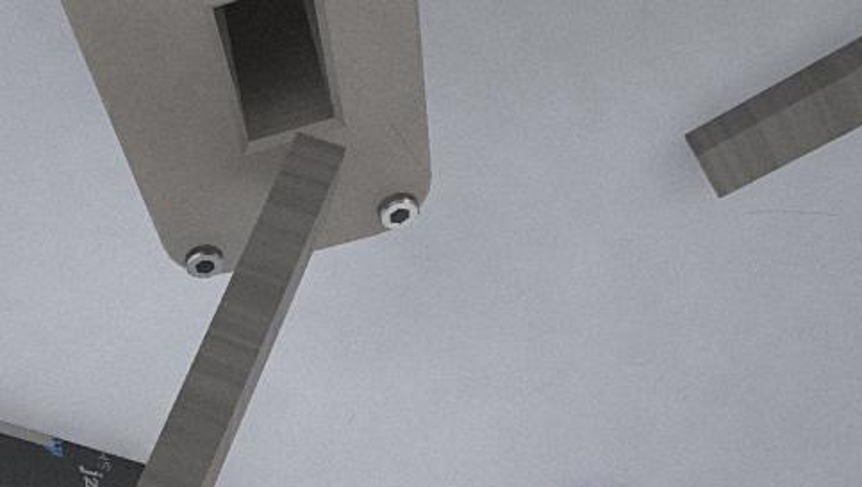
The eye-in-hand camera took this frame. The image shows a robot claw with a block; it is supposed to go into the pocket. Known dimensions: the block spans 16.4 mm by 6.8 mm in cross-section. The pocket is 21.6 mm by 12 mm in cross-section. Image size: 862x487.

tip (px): (313, 177)
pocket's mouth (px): (278, 71)
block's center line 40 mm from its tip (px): (205, 423)
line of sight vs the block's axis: 53°
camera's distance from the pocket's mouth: 13.3 cm
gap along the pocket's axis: 5 mm
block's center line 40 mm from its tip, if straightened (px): (370, 414)
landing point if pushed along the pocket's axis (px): (307, 155)
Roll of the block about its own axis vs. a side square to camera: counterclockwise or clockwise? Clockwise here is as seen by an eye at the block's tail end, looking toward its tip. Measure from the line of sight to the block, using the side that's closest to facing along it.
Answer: counterclockwise
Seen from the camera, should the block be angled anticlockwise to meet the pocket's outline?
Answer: Yes
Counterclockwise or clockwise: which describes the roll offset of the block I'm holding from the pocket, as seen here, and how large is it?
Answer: Clockwise, 18°.
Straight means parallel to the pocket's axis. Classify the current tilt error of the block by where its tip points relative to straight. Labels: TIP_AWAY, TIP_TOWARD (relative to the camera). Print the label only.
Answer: TIP_TOWARD
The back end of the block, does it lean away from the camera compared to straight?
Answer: Yes
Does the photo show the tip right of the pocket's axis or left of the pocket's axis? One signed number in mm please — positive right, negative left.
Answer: 1
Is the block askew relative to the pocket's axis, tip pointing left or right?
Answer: right
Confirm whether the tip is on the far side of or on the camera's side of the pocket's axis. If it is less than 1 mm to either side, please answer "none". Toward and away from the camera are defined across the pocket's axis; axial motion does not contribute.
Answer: far side
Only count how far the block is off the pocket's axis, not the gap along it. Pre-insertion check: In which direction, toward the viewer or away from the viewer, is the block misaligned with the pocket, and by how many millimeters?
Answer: Away from the viewer, 15 mm
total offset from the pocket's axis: 15 mm
